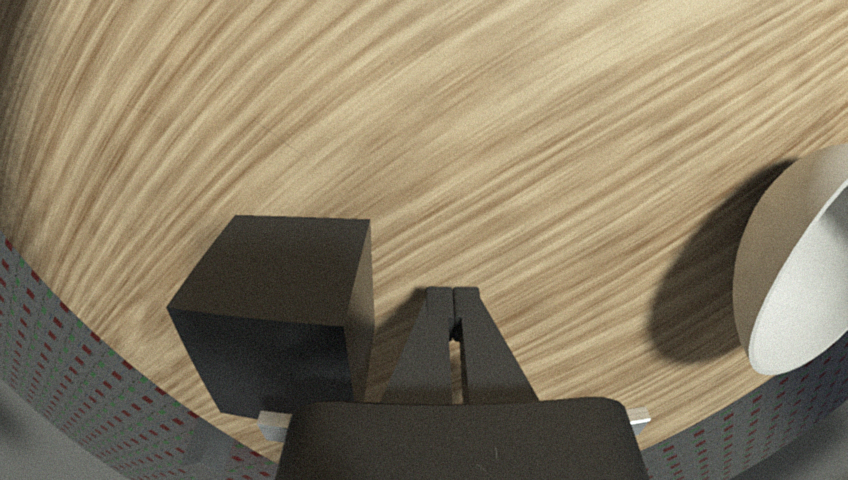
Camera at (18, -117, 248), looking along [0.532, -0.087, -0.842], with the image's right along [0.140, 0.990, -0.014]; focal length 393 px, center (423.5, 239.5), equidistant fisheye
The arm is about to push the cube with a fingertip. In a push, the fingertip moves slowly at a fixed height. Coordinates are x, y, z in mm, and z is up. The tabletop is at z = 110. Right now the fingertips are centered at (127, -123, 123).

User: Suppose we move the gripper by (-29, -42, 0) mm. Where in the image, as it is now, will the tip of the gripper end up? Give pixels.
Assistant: (337, 254)

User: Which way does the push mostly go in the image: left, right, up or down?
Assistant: left

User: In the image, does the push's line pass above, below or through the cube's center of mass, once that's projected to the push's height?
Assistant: Above it

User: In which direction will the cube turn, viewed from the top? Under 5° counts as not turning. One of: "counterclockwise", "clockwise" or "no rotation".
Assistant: counterclockwise

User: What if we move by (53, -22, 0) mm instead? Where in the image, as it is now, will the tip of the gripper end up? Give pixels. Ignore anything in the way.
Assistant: (418, 378)
